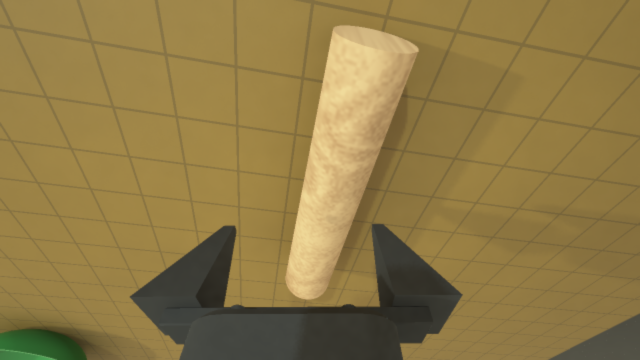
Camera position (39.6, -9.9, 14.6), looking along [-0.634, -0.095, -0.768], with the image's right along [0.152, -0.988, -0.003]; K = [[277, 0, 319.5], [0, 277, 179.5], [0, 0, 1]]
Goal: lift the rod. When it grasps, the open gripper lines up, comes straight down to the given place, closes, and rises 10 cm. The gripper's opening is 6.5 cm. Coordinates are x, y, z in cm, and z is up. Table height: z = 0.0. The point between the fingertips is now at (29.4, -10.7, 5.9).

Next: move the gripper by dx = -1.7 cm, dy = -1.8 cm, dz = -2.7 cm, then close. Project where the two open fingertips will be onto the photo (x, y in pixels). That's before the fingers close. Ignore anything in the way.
(278, 213) and (387, 212)

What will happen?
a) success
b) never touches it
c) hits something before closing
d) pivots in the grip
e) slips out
e

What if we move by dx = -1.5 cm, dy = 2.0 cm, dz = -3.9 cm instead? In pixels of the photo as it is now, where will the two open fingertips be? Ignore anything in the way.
(219, 191) and (325, 189)

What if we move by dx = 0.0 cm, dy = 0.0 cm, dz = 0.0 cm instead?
(235, 227) and (371, 226)

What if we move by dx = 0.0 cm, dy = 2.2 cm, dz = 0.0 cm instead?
(189, 223) and (327, 221)

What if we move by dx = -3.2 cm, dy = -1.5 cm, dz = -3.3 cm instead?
(273, 222) and (373, 221)

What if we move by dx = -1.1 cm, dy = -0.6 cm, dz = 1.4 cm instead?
(241, 268) and (381, 267)

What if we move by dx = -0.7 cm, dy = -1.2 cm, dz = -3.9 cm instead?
(270, 187) and (377, 186)

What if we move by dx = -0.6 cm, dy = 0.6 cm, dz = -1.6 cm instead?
(231, 211) and (353, 209)

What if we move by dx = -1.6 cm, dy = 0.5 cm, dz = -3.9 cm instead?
(244, 195) and (348, 194)
